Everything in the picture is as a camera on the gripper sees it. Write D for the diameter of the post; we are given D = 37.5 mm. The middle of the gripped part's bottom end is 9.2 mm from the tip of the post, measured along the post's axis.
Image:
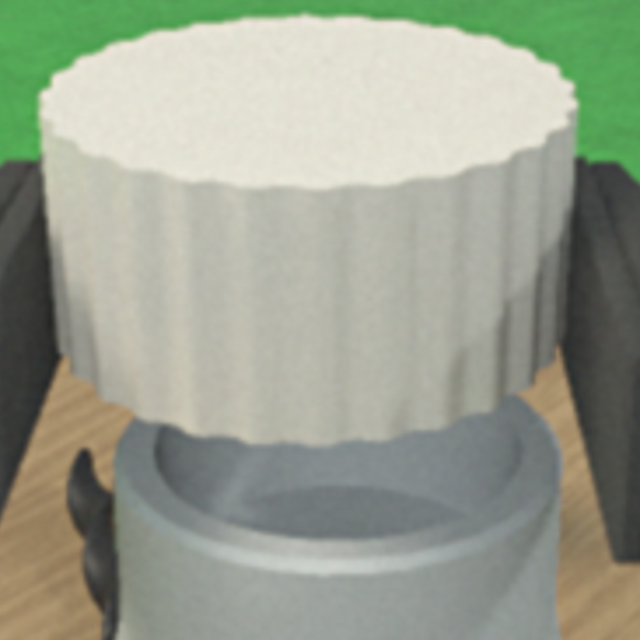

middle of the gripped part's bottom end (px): [311, 317]
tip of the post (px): [338, 441]
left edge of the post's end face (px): [123, 443]
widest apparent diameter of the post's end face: 431 px
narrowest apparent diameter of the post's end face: 210 px
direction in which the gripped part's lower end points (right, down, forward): [0.00, 0.92, 0.40]
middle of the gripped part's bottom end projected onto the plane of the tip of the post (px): [312, 413]
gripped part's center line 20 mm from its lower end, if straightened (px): [309, 89]
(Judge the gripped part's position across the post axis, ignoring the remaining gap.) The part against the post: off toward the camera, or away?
away
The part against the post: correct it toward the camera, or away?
toward the camera
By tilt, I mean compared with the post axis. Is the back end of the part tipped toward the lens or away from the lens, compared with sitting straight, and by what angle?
Toward the lens, 2°
